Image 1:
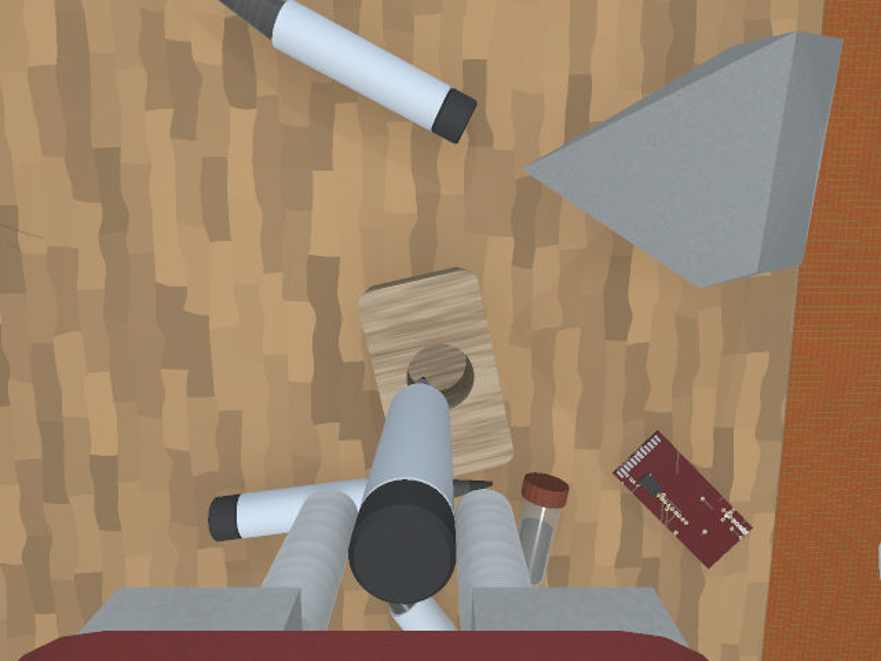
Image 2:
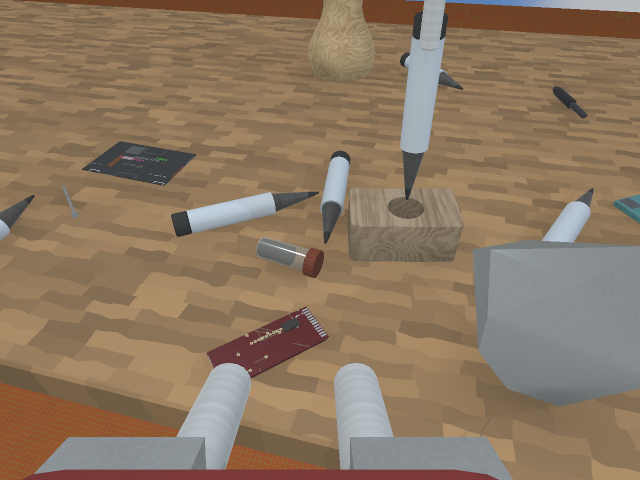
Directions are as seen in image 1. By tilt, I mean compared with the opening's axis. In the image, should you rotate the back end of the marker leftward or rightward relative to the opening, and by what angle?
Rightward, 3.4°
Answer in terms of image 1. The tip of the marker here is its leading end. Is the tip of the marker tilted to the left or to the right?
The tip is tilted to the right.
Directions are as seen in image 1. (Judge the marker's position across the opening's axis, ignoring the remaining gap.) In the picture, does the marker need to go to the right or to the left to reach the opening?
It needs to go to the right.
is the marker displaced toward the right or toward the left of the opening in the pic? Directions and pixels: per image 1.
toward the left
